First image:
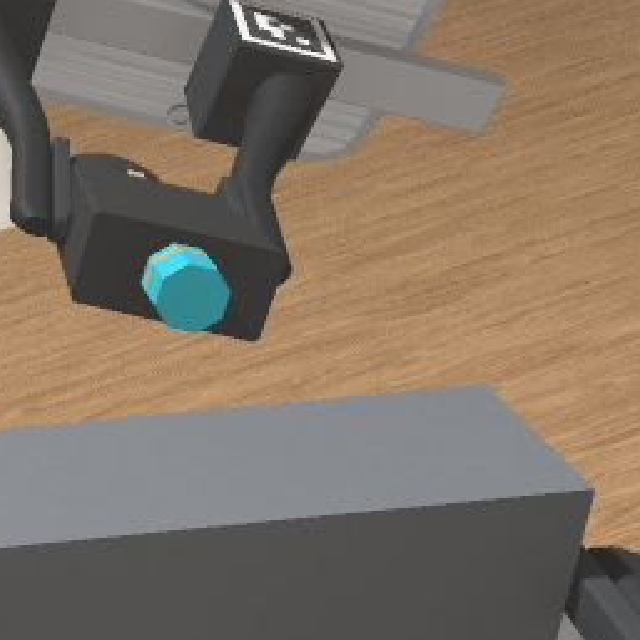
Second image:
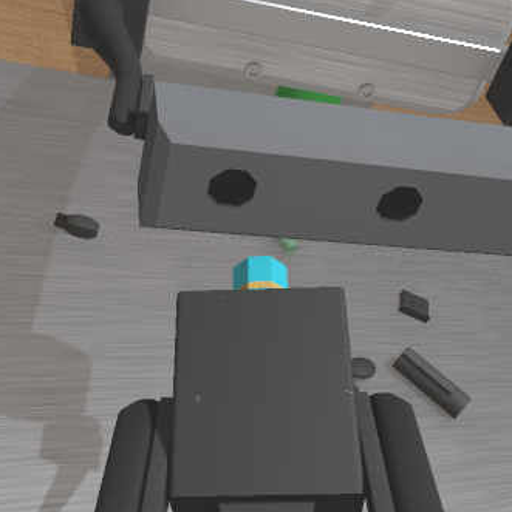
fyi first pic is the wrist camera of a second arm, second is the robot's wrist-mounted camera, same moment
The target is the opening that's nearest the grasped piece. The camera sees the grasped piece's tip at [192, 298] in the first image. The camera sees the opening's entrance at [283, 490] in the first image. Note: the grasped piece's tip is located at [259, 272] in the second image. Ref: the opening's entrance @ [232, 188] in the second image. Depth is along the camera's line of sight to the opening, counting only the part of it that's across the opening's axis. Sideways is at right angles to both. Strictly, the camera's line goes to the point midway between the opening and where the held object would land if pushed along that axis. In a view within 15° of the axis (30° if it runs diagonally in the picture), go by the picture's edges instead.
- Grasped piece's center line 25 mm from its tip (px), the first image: [147, 232]
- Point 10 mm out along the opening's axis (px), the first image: [240, 423]
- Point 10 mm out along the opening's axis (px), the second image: [240, 225]
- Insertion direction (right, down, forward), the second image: [-0.14, -0.62, 0.77]
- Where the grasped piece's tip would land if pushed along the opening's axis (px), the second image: [235, 166]
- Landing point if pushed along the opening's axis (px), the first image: [293, 443]
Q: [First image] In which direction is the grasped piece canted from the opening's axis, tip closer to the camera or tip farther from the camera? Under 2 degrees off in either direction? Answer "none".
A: Closer
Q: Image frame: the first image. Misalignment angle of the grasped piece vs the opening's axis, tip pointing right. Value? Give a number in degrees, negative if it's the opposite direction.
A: -1
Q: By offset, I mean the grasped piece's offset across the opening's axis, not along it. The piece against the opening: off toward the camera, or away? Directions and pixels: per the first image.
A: toward the camera
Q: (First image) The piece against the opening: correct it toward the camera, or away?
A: away
